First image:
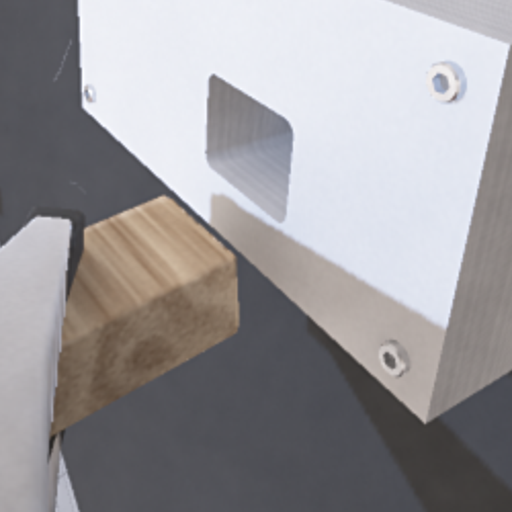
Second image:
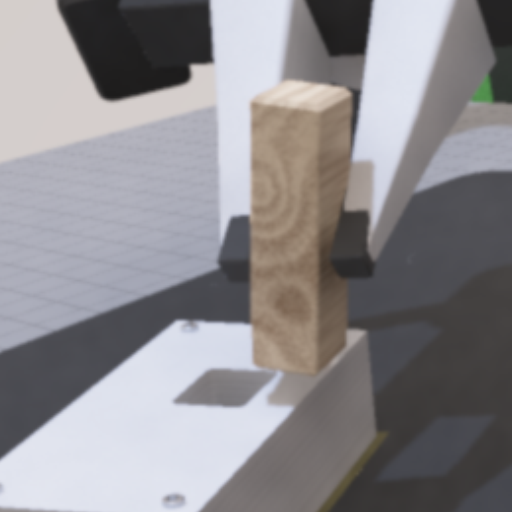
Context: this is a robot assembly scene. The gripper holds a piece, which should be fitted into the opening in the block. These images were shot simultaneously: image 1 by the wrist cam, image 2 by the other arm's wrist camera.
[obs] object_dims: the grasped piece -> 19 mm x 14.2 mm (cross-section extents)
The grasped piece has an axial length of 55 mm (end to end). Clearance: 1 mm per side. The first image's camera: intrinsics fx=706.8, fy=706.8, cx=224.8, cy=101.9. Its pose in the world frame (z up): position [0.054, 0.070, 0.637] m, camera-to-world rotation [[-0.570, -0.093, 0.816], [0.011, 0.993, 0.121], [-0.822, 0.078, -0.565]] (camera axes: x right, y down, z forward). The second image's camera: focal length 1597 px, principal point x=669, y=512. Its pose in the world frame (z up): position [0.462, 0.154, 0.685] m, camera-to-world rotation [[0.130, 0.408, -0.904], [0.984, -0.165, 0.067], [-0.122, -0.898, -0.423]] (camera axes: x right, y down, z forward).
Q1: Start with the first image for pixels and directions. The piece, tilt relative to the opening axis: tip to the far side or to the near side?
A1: near side
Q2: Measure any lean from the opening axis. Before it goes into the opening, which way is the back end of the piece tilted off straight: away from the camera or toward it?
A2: The back end is tilted 2° away from the camera.
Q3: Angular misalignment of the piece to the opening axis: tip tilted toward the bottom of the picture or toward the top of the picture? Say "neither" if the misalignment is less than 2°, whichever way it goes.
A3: up
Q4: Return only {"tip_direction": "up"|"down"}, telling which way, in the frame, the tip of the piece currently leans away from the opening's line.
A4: {"tip_direction": "up"}
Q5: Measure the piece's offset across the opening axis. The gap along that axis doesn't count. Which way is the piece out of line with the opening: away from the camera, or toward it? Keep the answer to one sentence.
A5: It is out of line away from the camera.
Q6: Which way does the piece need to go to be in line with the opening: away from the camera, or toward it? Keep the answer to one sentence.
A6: It needs to go toward the camera.
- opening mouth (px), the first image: x=245, y=145
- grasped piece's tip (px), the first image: x=204, y=259
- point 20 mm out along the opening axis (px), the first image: x=118, y=180
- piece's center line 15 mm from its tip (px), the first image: x=113, y=302
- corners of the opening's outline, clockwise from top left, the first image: x=208, y=70, x=295, y=123, x=285, y=228, x=204, y=163
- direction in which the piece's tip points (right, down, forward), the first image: [0.82, -0.29, 0.49]
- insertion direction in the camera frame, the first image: [0.83, -0.19, 0.52]
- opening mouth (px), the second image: x=225, y=387
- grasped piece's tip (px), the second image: x=300, y=358
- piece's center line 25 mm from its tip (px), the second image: x=300, y=242
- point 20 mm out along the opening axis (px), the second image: x=213, y=296
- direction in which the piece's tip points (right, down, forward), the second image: [-0.10, 0.90, 0.43]
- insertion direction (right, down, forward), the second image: [0.00, 0.90, 0.44]
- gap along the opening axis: 6.9 mm
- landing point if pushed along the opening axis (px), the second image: x=303, y=389
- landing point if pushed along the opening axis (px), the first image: x=242, y=245
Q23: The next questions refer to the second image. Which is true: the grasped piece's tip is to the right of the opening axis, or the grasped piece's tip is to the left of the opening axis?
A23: right
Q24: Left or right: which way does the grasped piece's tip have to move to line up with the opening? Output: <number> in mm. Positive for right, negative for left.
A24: -15.7
